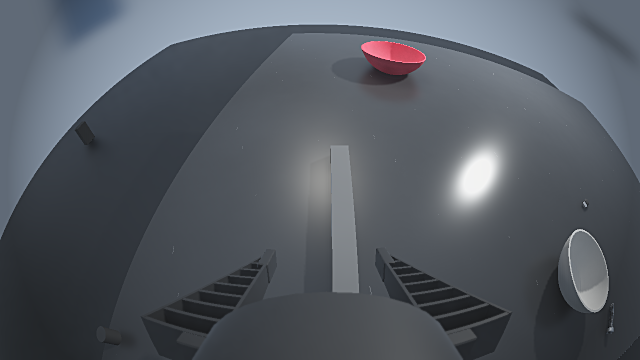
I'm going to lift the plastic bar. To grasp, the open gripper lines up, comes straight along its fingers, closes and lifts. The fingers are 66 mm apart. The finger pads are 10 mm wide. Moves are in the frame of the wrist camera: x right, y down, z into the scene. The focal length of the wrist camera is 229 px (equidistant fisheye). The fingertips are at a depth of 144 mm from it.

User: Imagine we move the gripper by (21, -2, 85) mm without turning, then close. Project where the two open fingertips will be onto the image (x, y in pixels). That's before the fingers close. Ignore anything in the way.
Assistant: (311, 229) and (375, 227)

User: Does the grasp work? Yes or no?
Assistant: Yes

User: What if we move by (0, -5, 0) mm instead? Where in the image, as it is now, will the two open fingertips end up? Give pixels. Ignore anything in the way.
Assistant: (276, 251) and (375, 250)

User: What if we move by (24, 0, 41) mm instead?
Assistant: (313, 242) and (390, 239)

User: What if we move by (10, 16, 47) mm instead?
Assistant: (298, 257) and (373, 256)

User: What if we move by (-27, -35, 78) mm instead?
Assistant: (263, 197) and (329, 196)
